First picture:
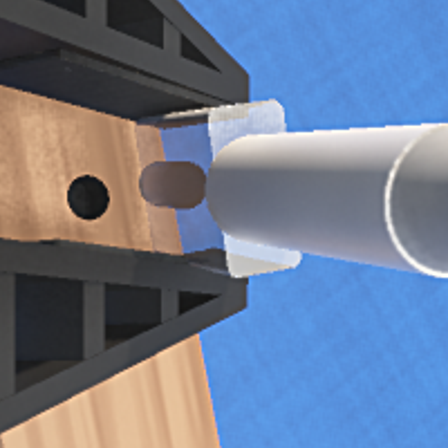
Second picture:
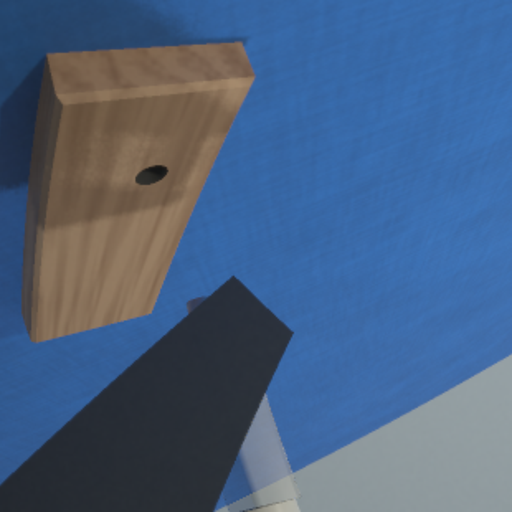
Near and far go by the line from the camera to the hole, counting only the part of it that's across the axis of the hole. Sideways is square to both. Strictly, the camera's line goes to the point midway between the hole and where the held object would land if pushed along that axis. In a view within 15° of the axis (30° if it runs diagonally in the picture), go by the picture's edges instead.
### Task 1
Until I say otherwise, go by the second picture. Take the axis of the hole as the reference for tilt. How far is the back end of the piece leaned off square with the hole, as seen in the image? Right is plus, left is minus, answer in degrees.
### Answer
-11.3°
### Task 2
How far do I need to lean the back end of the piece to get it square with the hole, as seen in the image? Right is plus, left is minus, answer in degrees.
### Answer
11.3°
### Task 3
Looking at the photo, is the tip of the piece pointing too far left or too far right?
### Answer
It's pointing too far right.
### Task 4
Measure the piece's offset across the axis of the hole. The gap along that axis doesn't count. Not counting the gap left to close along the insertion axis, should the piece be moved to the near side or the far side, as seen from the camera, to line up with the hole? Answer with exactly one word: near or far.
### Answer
near
